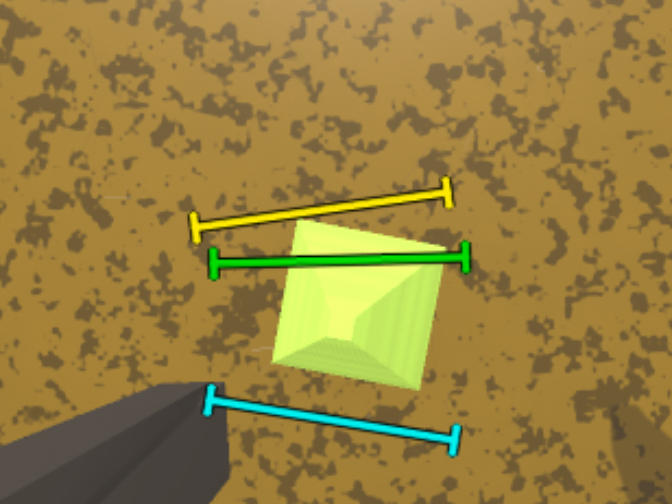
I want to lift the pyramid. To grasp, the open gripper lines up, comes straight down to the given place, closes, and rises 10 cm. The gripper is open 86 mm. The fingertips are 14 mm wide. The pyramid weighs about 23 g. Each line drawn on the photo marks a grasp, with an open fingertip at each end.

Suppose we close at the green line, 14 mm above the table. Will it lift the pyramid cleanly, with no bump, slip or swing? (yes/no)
no
